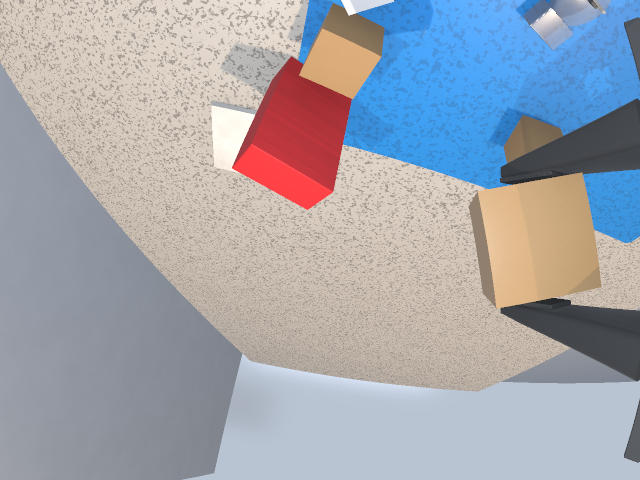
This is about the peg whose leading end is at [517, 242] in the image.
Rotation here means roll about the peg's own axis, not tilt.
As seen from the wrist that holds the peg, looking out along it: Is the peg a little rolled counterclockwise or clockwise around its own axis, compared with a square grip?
counterclockwise
